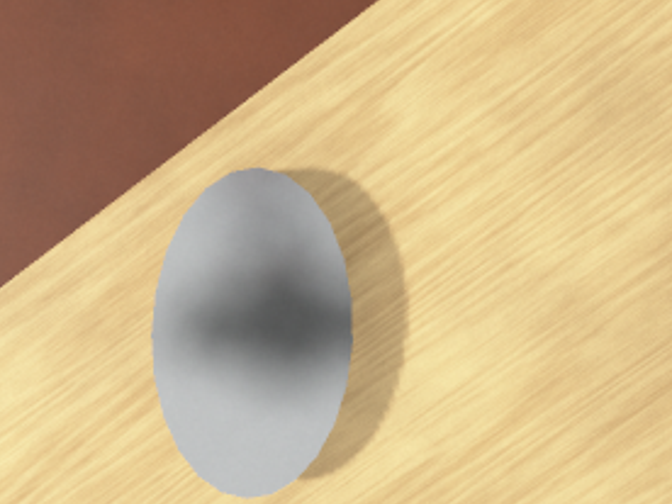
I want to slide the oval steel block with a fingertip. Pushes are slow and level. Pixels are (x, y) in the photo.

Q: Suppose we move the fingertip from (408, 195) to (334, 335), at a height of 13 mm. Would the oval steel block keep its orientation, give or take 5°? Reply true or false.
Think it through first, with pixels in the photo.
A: In the photo, it goes mostly down.
The center of mass is at (252, 333).
The push's line passes right of the center of mass.
Pushing down, right of the center of mass, turns it clockwise.
Answer: false
